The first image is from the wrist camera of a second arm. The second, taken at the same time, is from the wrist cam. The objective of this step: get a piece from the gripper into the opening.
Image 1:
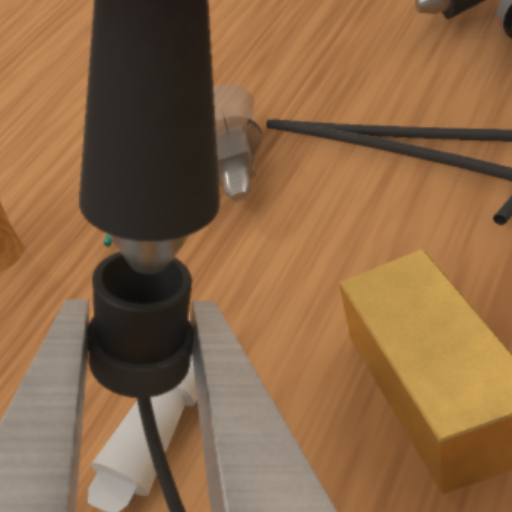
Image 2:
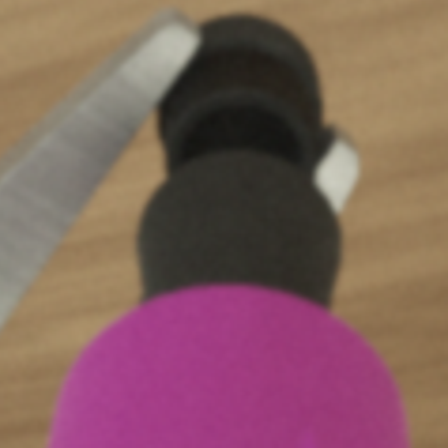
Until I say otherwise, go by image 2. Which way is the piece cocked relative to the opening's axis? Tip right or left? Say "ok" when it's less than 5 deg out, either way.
ok
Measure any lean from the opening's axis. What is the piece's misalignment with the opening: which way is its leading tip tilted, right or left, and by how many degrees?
Right, 1.9 degrees
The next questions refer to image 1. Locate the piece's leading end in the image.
(148, 261)
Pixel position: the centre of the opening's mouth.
(142, 276)
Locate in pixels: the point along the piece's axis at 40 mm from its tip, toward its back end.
(150, 43)
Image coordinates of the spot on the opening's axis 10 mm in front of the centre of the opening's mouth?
(143, 235)
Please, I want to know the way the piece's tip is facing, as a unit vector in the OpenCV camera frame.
[-0.01, 0.72, 0.69]
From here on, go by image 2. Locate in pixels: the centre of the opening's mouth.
(241, 166)
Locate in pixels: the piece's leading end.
(241, 197)
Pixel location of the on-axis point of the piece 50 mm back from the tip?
(231, 415)
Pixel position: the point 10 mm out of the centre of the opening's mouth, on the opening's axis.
(242, 200)
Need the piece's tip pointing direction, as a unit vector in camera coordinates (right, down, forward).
[0.02, -0.62, 0.78]
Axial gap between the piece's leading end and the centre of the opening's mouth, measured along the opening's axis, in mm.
5 mm
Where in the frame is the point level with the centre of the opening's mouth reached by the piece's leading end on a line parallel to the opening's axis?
(241, 180)
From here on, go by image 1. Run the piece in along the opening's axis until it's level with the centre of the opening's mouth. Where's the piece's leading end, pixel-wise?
(148, 282)
